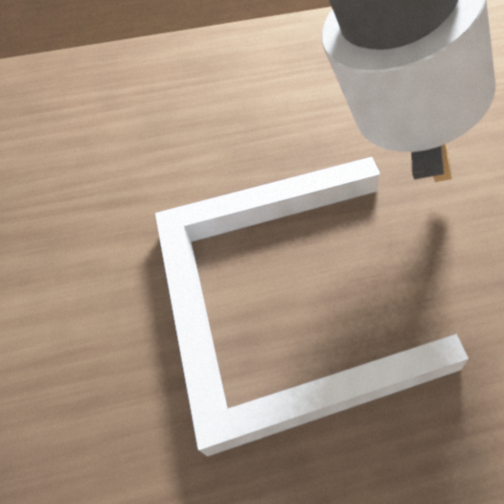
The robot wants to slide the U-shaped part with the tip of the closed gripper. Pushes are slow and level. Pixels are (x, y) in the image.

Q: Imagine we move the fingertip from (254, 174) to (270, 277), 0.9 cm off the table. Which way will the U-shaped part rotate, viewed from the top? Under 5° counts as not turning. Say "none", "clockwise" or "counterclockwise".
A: none
